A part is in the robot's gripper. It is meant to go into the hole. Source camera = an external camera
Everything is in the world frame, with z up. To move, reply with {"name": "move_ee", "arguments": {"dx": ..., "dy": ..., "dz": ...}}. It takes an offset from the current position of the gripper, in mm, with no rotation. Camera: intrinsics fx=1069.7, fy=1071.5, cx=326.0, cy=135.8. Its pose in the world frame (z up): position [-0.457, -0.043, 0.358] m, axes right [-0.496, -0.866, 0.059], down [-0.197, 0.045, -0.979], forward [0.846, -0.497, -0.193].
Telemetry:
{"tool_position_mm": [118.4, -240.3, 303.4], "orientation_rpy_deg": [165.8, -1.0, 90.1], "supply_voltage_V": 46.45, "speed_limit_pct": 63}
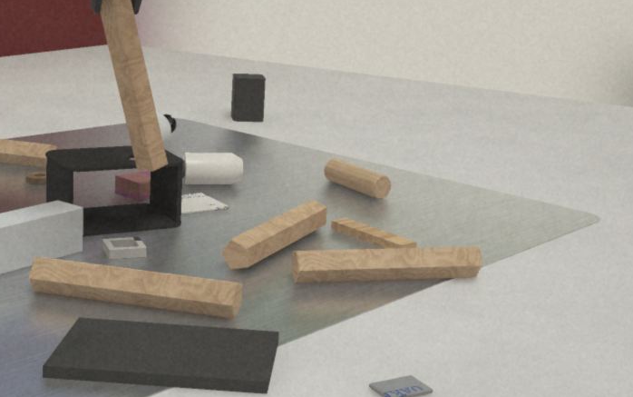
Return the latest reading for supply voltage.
46.45 V
